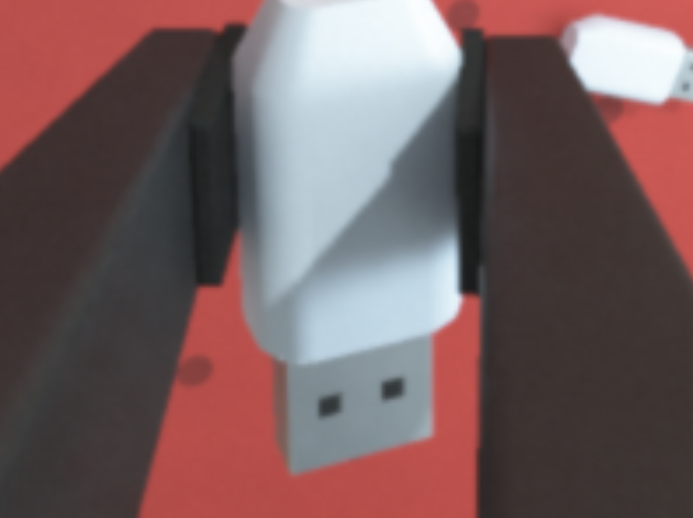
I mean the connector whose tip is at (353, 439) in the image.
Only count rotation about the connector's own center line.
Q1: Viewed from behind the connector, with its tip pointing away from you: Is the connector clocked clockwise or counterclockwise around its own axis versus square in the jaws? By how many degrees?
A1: 25 degrees counterclockwise
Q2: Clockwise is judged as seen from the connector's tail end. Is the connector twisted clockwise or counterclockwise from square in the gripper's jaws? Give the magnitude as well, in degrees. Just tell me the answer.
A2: 25 degrees counterclockwise
